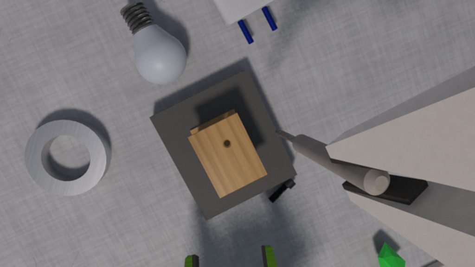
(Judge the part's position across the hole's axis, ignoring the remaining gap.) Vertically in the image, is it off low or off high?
High
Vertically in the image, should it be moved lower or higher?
Lower
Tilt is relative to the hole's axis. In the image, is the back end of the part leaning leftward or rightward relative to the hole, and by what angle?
Rightward, 6°
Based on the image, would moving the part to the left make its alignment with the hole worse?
No
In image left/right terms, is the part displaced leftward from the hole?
No
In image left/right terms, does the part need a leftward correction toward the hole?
Yes
